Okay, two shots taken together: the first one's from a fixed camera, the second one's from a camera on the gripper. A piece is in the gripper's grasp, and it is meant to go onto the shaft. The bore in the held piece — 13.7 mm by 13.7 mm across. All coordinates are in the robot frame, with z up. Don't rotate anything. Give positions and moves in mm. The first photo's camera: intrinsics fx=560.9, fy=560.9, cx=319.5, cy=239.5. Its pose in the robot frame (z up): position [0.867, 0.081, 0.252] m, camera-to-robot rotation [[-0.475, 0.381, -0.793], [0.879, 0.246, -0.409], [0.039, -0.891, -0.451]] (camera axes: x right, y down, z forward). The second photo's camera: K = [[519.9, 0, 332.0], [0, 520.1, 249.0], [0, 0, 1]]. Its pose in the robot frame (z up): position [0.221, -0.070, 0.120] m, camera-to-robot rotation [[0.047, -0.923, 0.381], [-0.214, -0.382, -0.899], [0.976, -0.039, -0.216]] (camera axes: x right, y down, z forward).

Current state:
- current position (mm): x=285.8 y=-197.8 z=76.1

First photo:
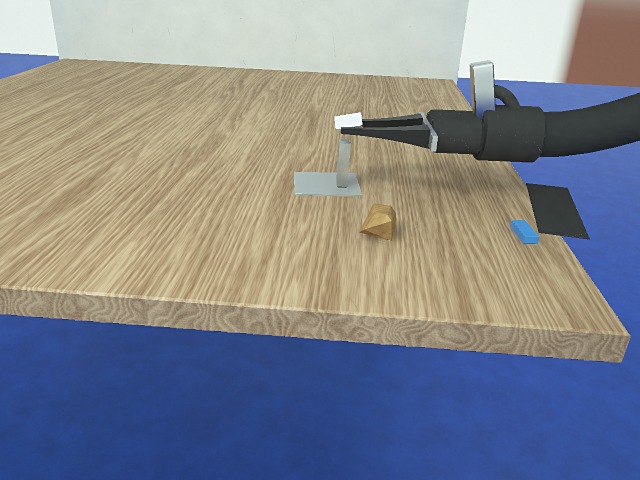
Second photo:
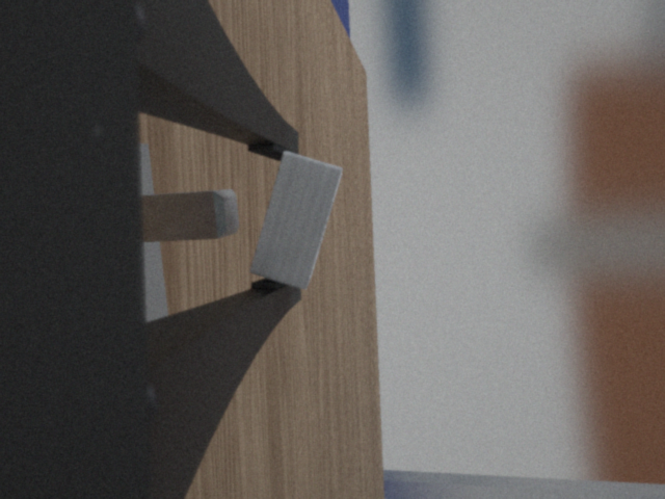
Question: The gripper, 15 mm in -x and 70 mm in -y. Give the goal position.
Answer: x=270.8 y=-267.8 z=76.1

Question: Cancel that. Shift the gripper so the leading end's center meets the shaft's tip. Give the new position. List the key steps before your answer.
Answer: Now at x=285.8 y=-197.8 z=76.1
Move by x=2.4 y=-3.9 z=-14.0
x: 285.8 + 2.4 = 288.2
y: -197.8 - 3.9 = -201.7
z: 76.1 - 14.0 = 62.1
So: x=288.2 y=-201.7 z=62.1
